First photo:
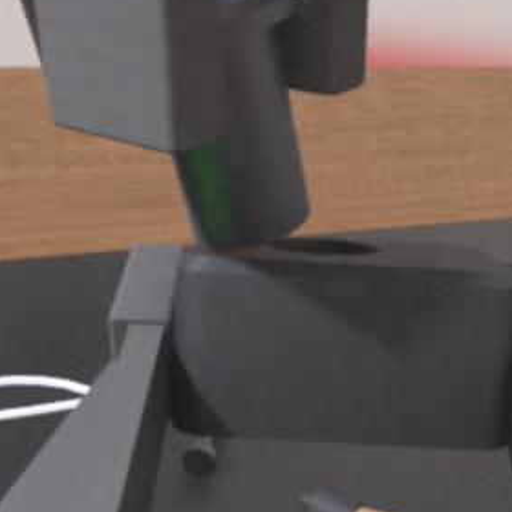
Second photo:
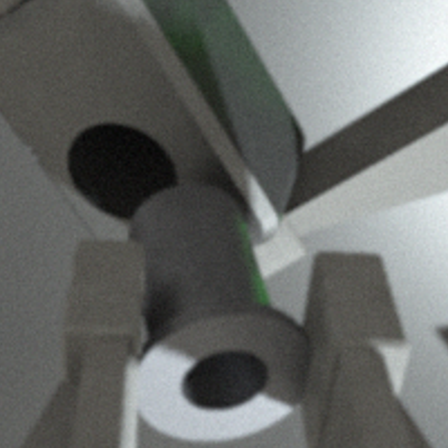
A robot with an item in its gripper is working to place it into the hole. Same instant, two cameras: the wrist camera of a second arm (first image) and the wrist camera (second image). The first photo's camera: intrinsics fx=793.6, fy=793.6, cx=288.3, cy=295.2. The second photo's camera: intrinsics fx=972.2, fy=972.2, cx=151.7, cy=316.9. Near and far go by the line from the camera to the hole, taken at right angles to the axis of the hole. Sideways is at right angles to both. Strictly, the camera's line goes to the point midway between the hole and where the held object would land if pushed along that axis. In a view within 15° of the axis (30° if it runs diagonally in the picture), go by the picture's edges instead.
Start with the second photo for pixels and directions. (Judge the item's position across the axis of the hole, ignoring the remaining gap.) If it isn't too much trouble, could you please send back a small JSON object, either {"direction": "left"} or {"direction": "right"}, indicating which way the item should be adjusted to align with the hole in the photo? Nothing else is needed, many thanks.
{"direction": "left"}
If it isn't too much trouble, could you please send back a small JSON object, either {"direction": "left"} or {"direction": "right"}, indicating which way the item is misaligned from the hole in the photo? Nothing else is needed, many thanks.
{"direction": "right"}
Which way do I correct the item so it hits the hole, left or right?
left
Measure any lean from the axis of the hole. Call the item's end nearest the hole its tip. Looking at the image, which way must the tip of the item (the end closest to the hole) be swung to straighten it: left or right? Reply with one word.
right
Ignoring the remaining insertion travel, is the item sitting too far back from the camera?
Yes.
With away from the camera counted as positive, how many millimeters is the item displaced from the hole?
0.7 mm
